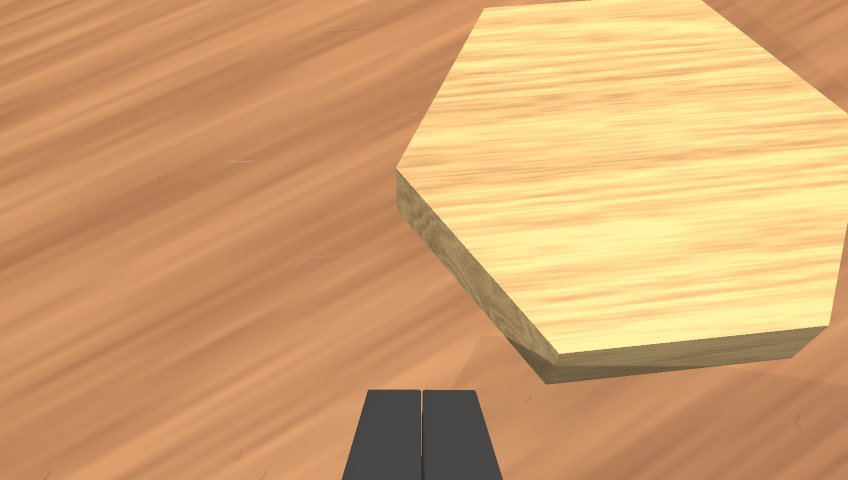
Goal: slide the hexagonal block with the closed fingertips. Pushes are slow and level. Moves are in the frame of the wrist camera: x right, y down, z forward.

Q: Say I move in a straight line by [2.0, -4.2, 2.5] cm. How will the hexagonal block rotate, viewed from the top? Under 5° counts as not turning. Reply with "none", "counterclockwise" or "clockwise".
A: clockwise
